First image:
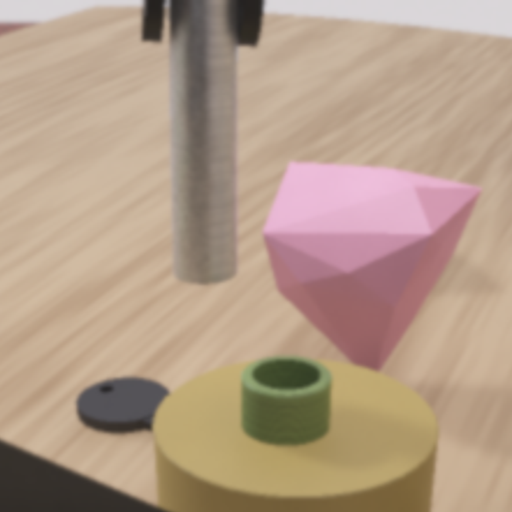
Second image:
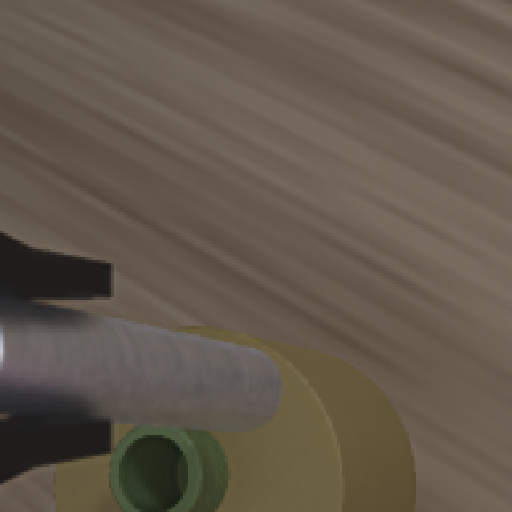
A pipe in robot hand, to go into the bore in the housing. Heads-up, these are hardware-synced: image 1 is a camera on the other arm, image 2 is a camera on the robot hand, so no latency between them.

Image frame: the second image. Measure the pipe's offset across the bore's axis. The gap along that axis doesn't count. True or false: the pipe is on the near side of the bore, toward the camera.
True
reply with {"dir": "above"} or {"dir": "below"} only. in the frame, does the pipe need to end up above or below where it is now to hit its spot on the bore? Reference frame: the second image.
{"dir": "below"}
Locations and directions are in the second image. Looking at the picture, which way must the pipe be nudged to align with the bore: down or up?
Down
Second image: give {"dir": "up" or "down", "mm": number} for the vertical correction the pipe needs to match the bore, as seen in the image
{"dir": "down", "mm": 13.6}
